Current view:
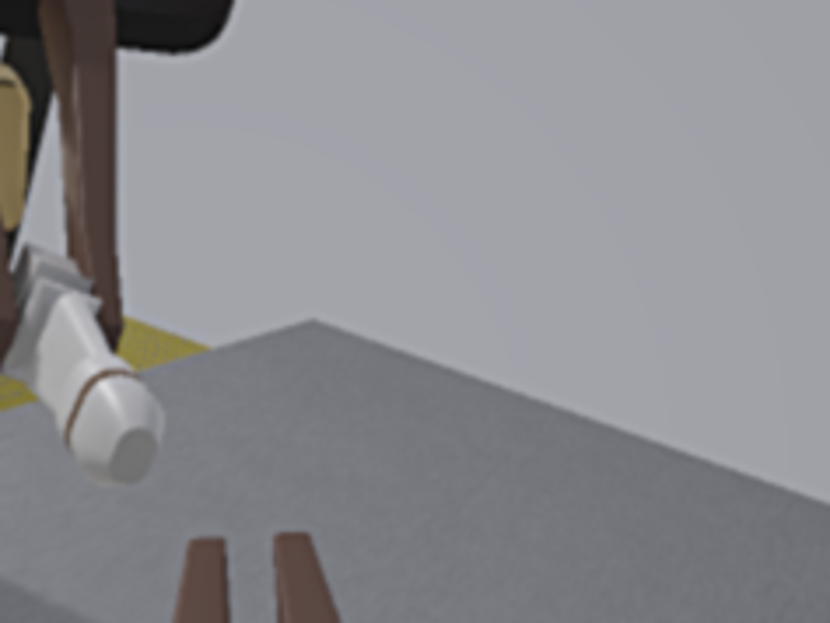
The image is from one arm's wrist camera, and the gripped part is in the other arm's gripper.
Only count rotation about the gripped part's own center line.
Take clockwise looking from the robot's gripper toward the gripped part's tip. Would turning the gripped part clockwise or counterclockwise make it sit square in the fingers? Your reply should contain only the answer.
Clockwise
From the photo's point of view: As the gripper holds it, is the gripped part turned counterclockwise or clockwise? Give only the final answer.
Clockwise
